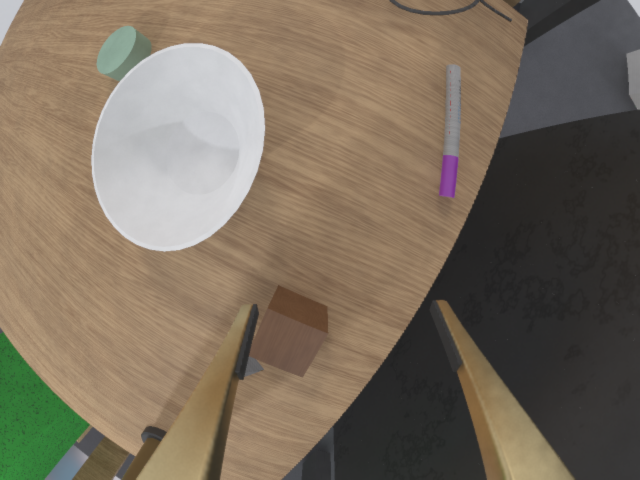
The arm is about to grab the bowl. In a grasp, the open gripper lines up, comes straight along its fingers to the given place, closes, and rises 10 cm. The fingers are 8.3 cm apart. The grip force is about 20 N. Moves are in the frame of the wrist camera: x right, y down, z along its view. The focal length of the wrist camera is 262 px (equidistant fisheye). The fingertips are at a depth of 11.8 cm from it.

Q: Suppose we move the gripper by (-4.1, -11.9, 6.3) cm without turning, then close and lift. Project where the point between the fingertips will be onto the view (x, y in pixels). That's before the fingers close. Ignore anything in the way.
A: (281, 122)

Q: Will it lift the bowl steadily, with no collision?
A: No

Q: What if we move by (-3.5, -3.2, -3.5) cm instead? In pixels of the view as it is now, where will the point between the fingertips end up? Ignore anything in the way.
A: (249, 240)

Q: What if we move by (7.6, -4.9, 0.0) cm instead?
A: (487, 206)

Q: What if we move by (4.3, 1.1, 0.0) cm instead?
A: (430, 325)

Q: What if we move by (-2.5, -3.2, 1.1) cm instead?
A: (294, 240)

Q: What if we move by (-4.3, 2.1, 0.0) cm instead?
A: (258, 348)

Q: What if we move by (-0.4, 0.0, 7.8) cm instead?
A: (330, 282)

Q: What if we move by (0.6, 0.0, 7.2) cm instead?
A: (345, 283)

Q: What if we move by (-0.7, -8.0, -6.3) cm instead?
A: (342, 51)
